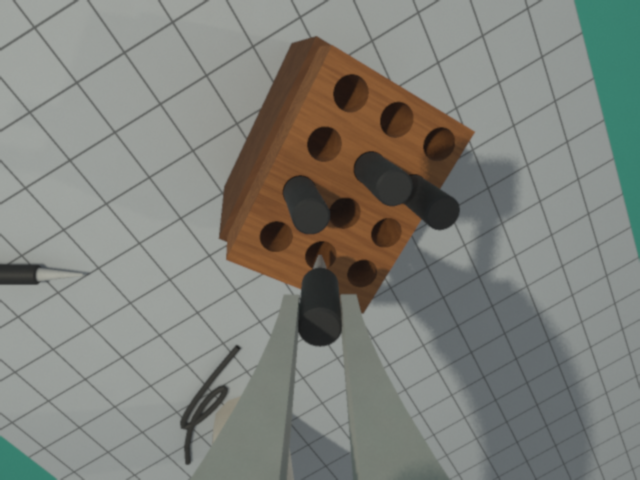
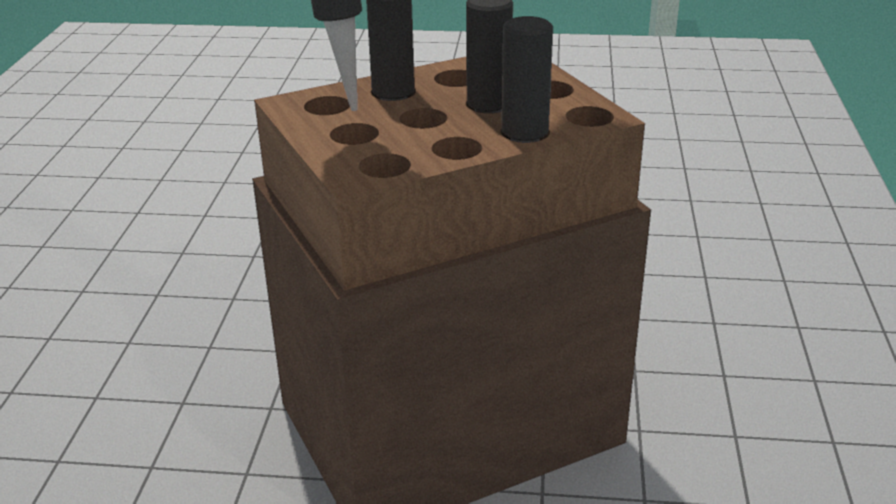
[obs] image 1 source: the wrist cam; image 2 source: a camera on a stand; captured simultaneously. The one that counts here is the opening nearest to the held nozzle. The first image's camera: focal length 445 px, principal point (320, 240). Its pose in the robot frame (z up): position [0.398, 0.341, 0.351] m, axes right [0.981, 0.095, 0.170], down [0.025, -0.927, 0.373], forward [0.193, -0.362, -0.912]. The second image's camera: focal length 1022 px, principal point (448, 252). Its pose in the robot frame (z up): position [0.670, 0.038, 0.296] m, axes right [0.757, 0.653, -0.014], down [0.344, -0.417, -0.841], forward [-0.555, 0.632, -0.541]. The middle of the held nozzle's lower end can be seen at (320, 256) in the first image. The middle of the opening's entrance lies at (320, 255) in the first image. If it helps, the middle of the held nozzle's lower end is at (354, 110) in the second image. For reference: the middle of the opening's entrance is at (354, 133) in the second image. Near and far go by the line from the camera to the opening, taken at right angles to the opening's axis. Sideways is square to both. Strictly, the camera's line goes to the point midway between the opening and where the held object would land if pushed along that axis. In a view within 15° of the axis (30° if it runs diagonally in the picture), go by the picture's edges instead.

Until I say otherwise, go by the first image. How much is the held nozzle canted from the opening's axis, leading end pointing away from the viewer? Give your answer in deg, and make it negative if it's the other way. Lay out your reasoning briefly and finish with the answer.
Leading end at (320, 256)
50 mm back along its center line: (320, 303)
If it were straight, that would be at (341, 308)
The difference has a component of 11.4 px toward the viewer
At about 2.16 px/mm, that's 11.4 / 2.16 = 5.3 mm
Its back end leans asin(5.3 / 50) = 6° that way, so its leading end points away from the viewer
Answer: 6
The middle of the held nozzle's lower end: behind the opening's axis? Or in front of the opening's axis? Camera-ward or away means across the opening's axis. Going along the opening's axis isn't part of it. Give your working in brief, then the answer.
The first image: leading end at (320, 256), opening at (320, 255)
The second image: leading end at (354, 110), opening at (354, 133)
Let g be the gap along the axis, d the offset away from the first image's camera, and s the offset to the right in the first image
s ≈ -0.6 mm
In the first image it looks 0.3 mm out along the axis: 0.44 g + 0.9 d = 0.3
In the second image it looks 7.8 mm out along the axis: 0.9 g - 0.41 d - 0.16 s = 7.8
Solving: g = 7.1 mm, d = -3.2 mm
Answer: in front
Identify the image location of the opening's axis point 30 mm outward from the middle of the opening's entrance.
(332, 282)
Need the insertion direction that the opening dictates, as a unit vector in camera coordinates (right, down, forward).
[-0.17, -0.37, 0.91]
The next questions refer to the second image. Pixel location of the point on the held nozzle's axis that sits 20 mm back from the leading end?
(344, 51)
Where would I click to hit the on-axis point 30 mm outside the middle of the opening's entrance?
(348, 48)
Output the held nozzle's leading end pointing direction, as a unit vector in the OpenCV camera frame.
[0.12, 0.90, 0.42]
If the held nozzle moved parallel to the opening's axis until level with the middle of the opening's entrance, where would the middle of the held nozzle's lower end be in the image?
(355, 129)
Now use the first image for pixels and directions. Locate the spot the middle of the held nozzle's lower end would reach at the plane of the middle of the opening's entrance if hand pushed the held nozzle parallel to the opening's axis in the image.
(317, 251)
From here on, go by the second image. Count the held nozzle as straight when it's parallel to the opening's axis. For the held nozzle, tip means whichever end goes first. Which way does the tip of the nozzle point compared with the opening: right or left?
Right
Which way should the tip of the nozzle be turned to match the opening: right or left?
Left
